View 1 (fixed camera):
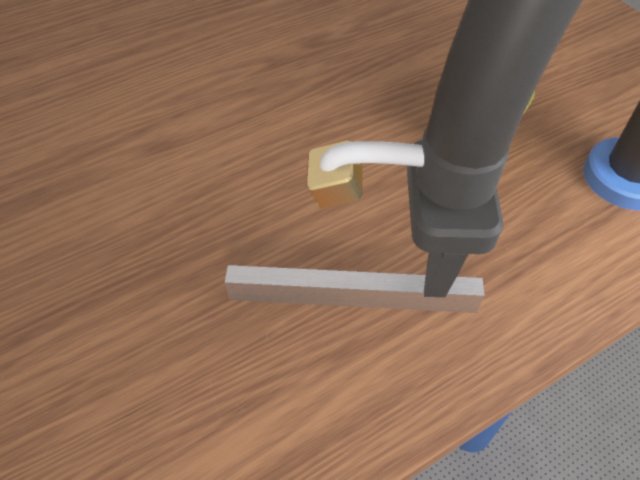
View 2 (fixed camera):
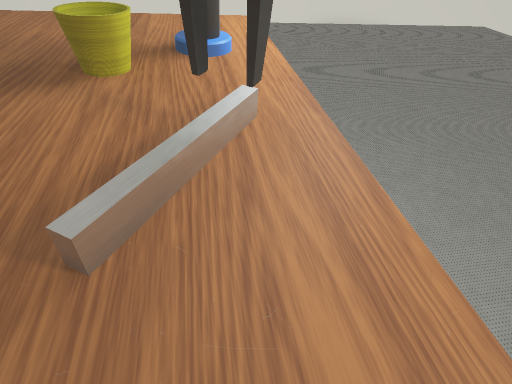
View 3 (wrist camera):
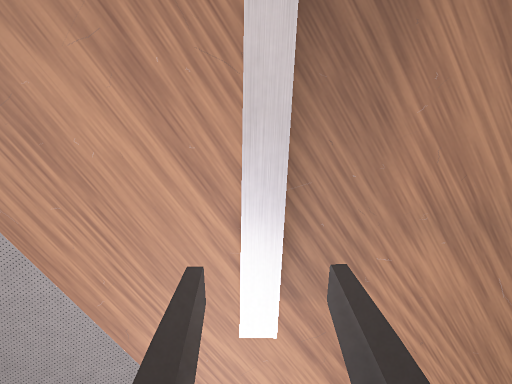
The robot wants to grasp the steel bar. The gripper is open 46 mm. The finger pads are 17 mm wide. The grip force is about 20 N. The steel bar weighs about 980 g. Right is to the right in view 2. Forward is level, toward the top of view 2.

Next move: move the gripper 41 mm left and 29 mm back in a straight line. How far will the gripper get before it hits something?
All the way
